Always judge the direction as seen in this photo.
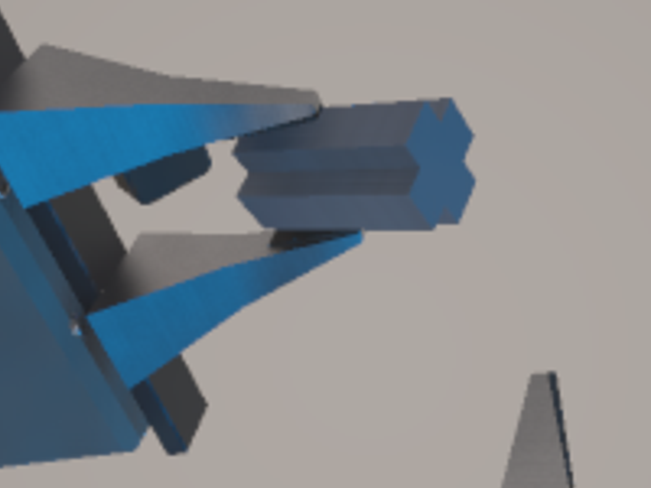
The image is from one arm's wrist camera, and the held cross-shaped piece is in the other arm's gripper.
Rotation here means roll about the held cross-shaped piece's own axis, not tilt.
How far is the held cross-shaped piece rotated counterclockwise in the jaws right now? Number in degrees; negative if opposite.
19
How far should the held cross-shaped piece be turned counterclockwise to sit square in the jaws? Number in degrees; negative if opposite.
-19
